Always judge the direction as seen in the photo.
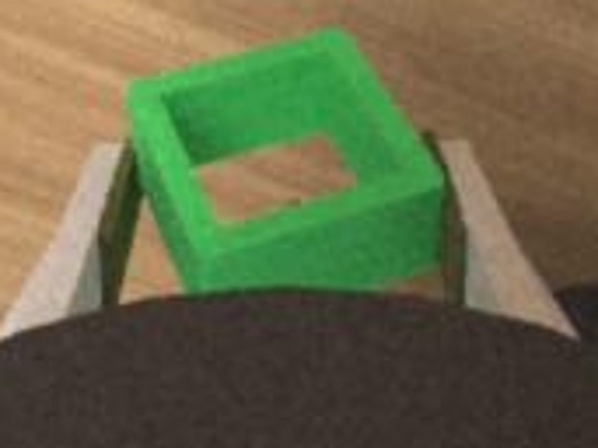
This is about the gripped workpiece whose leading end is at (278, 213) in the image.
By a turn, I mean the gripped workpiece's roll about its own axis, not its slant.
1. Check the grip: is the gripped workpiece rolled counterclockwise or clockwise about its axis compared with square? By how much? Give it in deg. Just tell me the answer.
21.1° counterclockwise

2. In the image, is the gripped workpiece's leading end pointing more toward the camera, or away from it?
Away

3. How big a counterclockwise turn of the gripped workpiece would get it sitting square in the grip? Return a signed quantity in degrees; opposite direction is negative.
-21.1
